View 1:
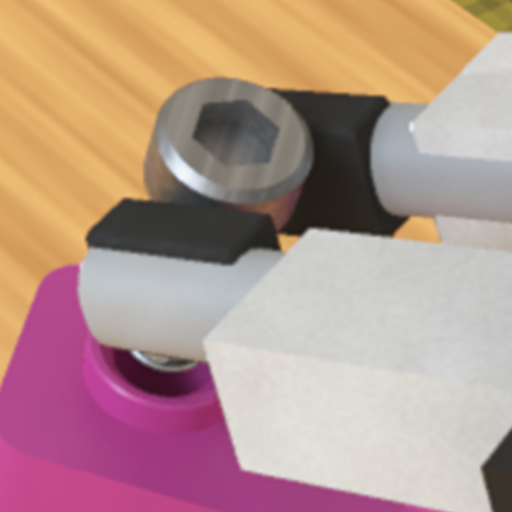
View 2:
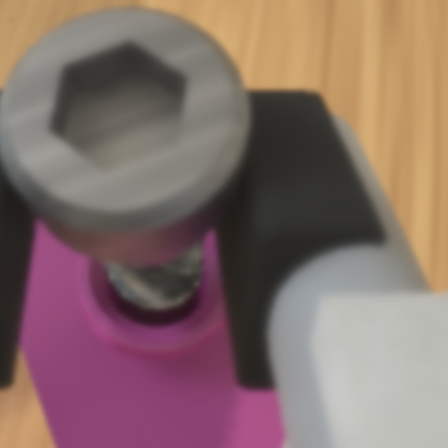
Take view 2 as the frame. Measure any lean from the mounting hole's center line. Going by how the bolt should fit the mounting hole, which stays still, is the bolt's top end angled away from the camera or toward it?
The top end is angled 8.1 degrees toward the camera.
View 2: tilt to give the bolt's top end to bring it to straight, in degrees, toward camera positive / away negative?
-8.1°
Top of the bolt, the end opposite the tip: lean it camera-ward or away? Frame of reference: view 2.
Away
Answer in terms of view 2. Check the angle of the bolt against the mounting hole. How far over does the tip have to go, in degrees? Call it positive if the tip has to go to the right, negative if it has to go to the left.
-5.2°
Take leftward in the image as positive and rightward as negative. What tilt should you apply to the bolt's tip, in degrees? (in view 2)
5.2°
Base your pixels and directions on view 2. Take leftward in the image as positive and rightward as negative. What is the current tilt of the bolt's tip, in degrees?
-5.2°
